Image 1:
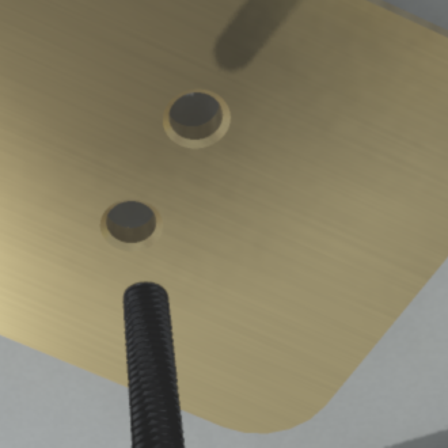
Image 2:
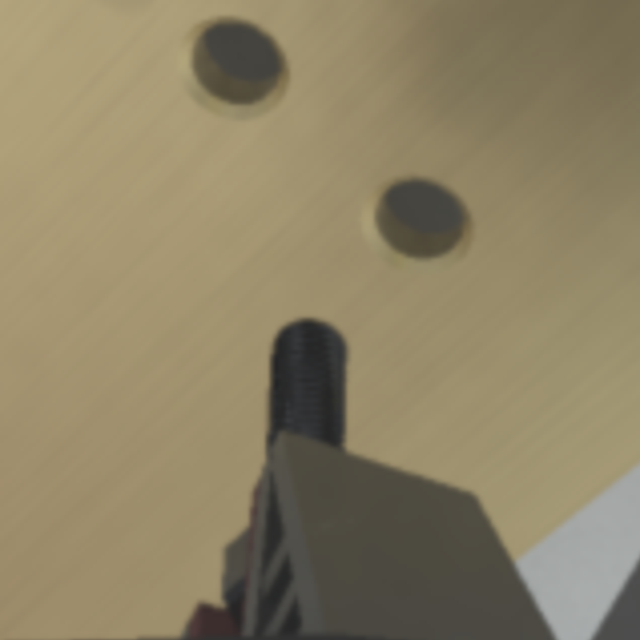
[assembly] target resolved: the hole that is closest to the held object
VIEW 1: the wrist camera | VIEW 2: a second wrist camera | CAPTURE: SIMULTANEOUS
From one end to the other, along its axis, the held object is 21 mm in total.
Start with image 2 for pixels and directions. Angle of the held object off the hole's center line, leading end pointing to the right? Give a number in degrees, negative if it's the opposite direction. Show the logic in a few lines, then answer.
Leading end at [309, 347]
10 mm back along its center line: [304, 466]
If it were straight, that would be at [263, 458]
The difference has a component of 41.8 px to the right
At about 20.67 px/mm, that's 41.8 / 20.67 = 2.0 mm
Its rear end leans asin(2.0 / 10) = 12° that way, so its leading end points to the left
Answer: -12
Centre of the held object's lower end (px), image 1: [145, 295]
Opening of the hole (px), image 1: [131, 225]
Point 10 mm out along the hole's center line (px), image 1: [135, 285]
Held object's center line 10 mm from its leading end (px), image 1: [153, 396]
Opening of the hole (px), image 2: [417, 225]
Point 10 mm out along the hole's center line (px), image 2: [381, 319]
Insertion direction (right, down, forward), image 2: [0.24, -0.51, 0.83]
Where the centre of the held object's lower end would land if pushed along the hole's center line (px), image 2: [370, 201]
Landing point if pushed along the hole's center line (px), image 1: [137, 201]
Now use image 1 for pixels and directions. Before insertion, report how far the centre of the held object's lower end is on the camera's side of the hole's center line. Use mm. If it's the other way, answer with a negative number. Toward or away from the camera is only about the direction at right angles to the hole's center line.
2.9
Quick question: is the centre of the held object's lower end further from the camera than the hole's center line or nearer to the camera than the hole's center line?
Nearer
